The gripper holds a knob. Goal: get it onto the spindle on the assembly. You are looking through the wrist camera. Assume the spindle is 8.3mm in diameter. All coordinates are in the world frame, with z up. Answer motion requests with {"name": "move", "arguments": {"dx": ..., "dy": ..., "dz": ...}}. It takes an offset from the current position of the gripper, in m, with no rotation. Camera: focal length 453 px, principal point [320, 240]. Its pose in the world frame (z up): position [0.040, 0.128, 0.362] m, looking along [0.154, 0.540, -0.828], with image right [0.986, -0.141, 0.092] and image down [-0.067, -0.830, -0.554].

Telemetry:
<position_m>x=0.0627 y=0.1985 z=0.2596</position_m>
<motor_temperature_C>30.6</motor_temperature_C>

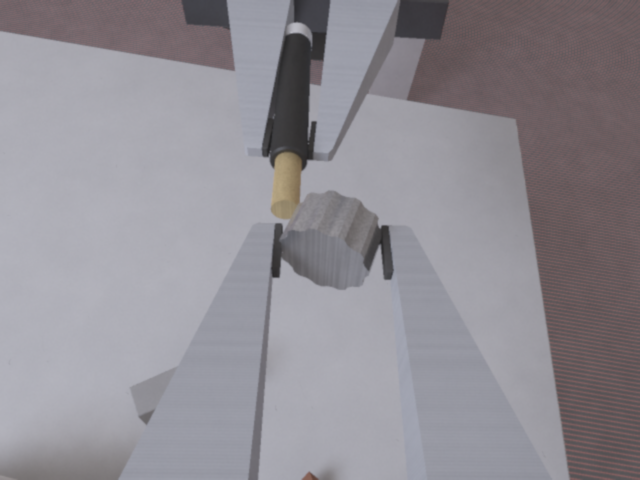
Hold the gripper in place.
{"name": "move", "arguments": {"dx": 0.0000, "dy": 0.0000, "dz": 0.0000}}
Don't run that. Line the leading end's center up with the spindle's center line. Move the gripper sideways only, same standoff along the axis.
{"name": "move", "arguments": {"dx": -0.0152, "dy": 0.0023, "dz": -0.0010}}
